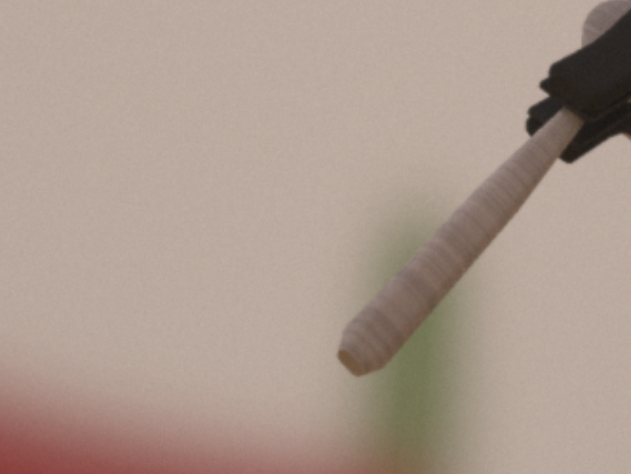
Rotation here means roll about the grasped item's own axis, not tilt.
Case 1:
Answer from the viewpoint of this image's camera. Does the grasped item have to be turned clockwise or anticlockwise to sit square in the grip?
Anticlockwise
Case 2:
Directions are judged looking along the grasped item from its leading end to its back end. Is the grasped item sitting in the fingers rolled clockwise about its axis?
Yes
